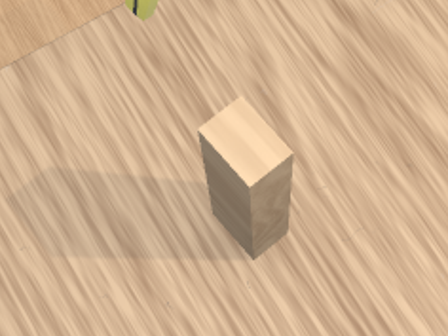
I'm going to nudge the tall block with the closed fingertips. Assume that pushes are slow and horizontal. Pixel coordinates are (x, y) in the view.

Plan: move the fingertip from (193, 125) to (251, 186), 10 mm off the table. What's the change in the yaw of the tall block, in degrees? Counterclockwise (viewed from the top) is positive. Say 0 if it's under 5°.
-19
